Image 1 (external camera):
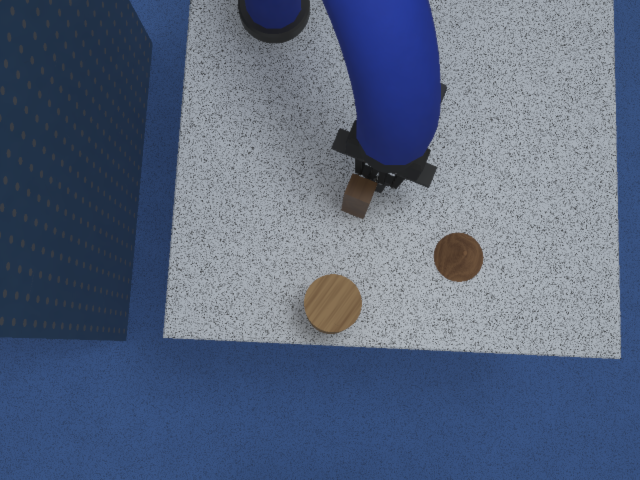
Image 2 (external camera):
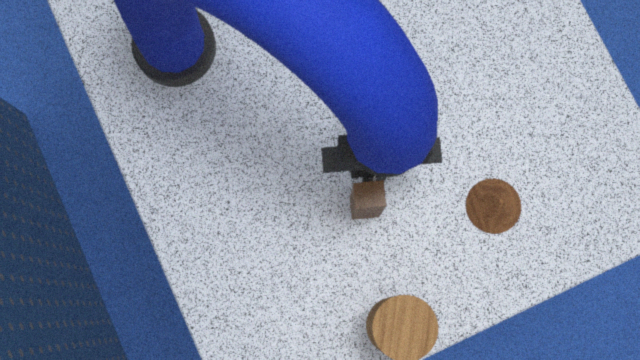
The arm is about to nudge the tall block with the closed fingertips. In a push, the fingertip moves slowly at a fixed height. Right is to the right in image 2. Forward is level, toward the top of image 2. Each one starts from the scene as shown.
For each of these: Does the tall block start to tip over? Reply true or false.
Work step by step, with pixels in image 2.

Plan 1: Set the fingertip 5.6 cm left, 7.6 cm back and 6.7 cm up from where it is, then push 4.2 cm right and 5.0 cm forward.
Center of mass: (366, 201)
Path: (319, 244) to (363, 193)
The push is 7.4 cm up, and the edge of the base is 1.7 cm past the center of mass.
Tipping takes table friction over about 0.2, and most tables have more.
Answer: true

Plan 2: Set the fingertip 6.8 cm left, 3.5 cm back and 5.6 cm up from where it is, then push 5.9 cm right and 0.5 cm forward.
Center of mass: (366, 201)
Path: (307, 204) to (367, 198)
The push is 6.3 cm up, and the edge of the base is 1.5 cm past the center of mass.
Tipping takes table friction over about 0.2, and most tables have more.
Answer: true
